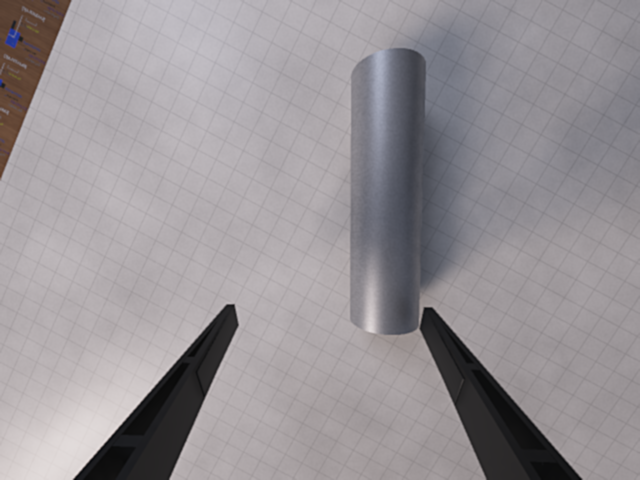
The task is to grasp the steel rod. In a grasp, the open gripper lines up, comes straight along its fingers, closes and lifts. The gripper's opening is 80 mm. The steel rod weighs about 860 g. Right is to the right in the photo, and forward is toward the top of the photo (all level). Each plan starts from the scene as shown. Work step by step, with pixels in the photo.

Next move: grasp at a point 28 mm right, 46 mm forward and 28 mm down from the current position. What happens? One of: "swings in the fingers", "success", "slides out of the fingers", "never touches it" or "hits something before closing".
Open fingertips: (305, 211) and (457, 211)
Their height above the table: 9 mm
Way in: clear.
The fingers overlap it by 29 mm from their tips.
Width at the pads: 33 mm
Once gripped, the pads press on it head-on.
Weight: about 860 g
Center of mass: (384, 201)
The pads can hold that.
Answer: success

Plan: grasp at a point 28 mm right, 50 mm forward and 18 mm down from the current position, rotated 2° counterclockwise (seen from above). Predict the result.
Open fingertips: (304, 206) and (469, 201)
Their height above the table: 19 mm
Way in: clear.
The fingers overlap it by 19 mm from their tips.
Width at the pads: 33 mm
Once gripped, the pads press on it head-on.
Weight: about 860 g
Center of mass: (384, 201)
The pads can hold that.
Answer: It's held firmly, and lifts cleanly.

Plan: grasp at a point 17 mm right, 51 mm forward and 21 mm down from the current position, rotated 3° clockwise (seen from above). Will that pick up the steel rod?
Open fingertips: (283, 196) and (442, 205)
Their height above the table: 15 mm
Way in: clear.
The fingers overlap it by 22 mm from their tips.
Width at the pads: 34 mm
Once gripped, the pads press on it head-on.
Weight: about 860 g
Center of mass: (384, 201)
The pads can hold that.
Answer: Yes

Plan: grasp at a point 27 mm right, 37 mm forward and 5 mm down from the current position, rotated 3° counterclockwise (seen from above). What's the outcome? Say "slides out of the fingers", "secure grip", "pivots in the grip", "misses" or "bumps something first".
Open fingertips: (298, 236) and (482, 226)
Their height above the table: 31 mm
Way in: clear.
The fingers overlap it by 5 mm from their tips.
They meet a corner or a slope.
That's too steep for friction to hold.
Answer: slides out of the fingers

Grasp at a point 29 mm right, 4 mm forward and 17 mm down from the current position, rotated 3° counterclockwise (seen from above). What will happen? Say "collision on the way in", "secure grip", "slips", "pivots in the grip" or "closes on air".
Open fingertips: (305, 299) and (466, 292)
Their height above the table: 19 mm
Way in: clear.
The fingers overlap it by 18 mm from their tips.
Width at the pads: 33 mm
Once gripped, the pads press on it about 5° from head-on.
Weight: about 860 g
Center of mass: (384, 201)
That's more twist than the pads can resist.
Answer: pivots in the grip
